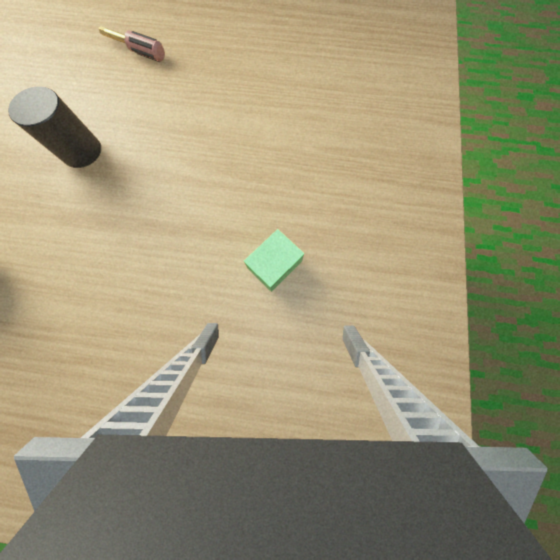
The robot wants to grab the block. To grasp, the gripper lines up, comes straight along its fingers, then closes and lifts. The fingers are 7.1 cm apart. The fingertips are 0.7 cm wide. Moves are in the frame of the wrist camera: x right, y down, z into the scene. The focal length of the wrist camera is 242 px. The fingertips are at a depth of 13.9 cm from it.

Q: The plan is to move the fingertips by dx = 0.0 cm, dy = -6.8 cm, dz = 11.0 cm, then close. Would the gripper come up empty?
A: Yes
